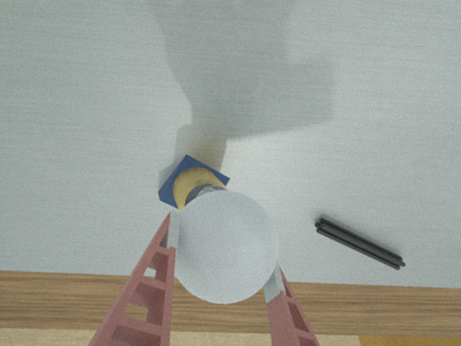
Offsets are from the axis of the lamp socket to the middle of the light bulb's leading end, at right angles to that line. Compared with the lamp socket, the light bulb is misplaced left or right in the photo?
Right

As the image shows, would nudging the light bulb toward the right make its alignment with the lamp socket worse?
Yes

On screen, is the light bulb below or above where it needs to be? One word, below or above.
above

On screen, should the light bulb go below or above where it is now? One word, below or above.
below

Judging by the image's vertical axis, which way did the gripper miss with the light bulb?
Up

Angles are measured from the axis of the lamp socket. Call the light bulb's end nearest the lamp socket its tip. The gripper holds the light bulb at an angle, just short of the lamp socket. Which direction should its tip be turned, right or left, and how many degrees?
Left, 9 degrees

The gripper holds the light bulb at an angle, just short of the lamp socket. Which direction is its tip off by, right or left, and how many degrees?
Right, 9 degrees
